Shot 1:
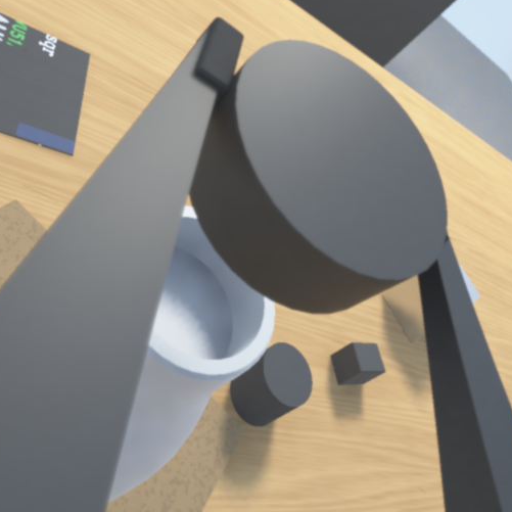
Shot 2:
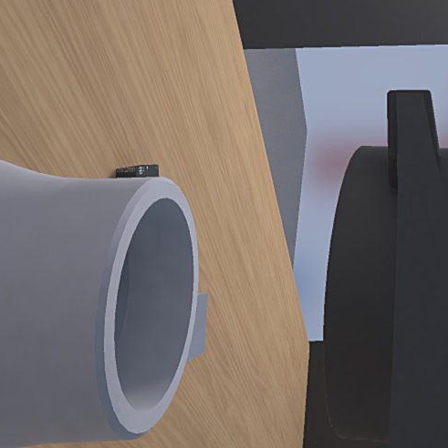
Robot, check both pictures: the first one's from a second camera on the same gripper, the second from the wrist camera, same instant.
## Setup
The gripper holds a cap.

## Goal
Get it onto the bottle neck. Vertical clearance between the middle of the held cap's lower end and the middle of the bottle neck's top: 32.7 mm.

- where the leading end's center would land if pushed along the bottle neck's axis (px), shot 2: [162, 287]
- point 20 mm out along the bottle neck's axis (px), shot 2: [281, 293]
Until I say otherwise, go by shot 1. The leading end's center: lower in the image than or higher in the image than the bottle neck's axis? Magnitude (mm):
1.6 mm higher
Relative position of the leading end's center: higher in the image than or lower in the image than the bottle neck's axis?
higher
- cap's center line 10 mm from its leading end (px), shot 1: [330, 166]
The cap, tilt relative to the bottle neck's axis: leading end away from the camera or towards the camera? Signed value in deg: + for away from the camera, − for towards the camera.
+10
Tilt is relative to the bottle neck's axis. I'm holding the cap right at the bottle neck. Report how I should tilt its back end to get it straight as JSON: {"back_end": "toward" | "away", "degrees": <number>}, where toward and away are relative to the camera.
{"back_end": "away", "degrees": 10}
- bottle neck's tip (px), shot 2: [161, 297]
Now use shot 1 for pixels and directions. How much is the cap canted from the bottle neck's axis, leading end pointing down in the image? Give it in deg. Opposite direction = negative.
-2
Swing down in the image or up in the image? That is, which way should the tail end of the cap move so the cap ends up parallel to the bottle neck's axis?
up
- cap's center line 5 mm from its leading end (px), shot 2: [386, 281]
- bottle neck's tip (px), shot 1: [203, 282]
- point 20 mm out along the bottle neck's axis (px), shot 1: [260, 234]
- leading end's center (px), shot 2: [356, 279]
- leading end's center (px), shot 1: [297, 192]
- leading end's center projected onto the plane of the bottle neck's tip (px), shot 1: [199, 275]
